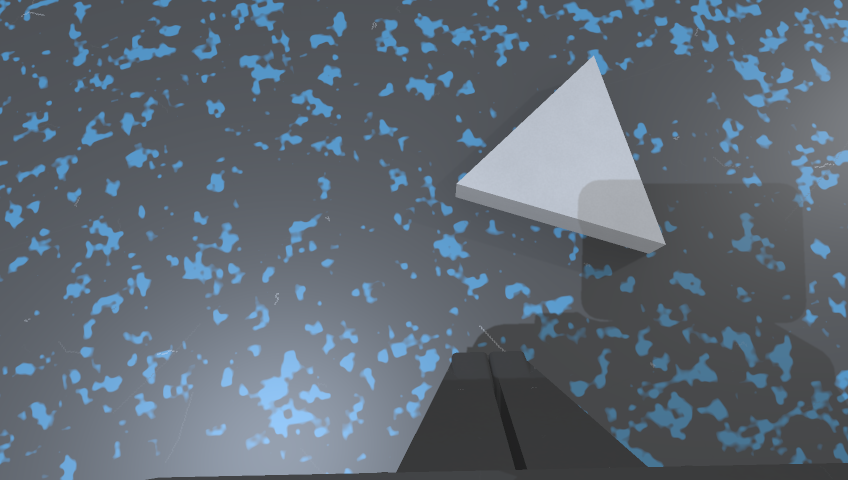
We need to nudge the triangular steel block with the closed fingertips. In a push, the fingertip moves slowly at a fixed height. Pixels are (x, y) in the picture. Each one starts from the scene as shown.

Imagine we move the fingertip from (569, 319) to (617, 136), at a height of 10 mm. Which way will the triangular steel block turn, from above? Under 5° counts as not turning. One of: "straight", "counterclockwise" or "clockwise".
counterclockwise

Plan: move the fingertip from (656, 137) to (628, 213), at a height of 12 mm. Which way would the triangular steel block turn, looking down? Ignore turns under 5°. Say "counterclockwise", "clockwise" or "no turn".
clockwise

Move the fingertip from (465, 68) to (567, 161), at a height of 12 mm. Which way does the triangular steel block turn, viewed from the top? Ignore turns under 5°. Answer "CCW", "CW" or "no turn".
no turn

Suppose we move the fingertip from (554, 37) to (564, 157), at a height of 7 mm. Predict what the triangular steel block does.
It slides, and turns clockwise by about 40° (seen from above).

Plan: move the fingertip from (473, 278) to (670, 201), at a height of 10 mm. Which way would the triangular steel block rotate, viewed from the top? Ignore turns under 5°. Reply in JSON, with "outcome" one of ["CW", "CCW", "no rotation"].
{"outcome": "CCW"}

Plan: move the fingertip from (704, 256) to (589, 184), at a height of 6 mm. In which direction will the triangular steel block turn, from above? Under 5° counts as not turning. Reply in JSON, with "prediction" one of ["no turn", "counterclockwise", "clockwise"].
{"prediction": "clockwise"}

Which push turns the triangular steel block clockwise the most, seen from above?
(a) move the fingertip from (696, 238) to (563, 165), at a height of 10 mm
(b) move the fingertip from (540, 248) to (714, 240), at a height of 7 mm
(a)

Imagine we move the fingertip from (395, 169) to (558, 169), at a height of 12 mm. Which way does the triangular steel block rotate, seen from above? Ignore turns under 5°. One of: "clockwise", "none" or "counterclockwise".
counterclockwise

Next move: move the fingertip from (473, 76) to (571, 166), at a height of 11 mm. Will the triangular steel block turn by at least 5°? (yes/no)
no
